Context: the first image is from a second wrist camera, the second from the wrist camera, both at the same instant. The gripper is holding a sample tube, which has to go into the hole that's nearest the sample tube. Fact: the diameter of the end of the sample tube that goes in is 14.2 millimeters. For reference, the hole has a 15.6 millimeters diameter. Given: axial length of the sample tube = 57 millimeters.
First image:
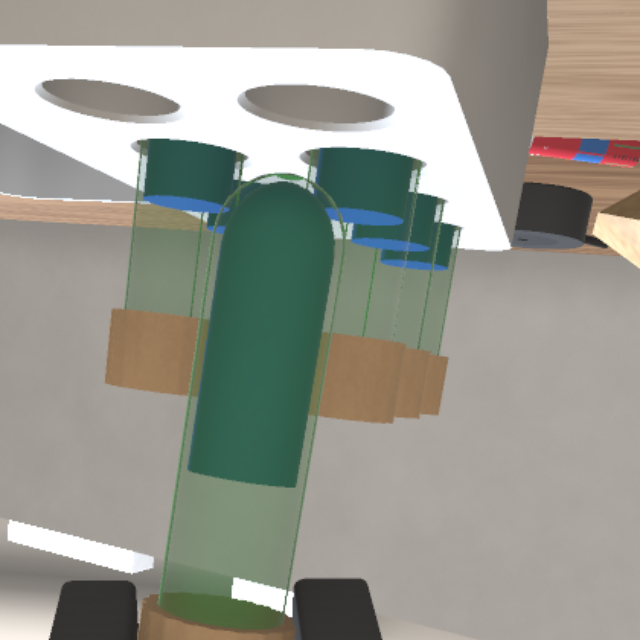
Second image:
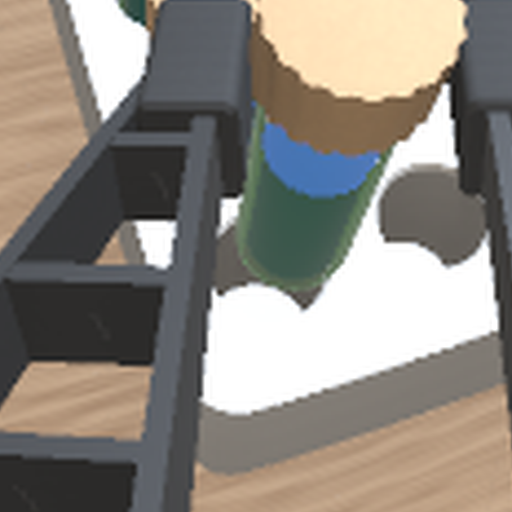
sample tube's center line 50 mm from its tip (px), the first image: (216, 637)
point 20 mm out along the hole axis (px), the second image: (278, 197)
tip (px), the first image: (289, 176)
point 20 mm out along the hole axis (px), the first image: (291, 307)

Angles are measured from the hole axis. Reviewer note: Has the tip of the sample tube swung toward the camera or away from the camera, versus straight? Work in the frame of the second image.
The tip has swung 3° away from the camera.
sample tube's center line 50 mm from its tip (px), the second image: (349, 52)

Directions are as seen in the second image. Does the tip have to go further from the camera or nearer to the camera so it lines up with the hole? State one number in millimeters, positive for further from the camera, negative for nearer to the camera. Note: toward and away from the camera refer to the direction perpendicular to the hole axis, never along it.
0.7

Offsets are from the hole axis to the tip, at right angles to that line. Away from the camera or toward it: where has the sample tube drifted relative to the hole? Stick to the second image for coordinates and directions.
Toward it

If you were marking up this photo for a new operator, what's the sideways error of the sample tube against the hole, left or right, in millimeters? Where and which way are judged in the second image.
Right, 2.3 mm

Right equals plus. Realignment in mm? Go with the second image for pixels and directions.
-2.3 mm
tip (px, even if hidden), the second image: (287, 252)
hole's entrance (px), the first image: (318, 109)
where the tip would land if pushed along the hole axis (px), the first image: (298, 104)
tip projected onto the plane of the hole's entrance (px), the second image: (283, 273)
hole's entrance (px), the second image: (267, 265)
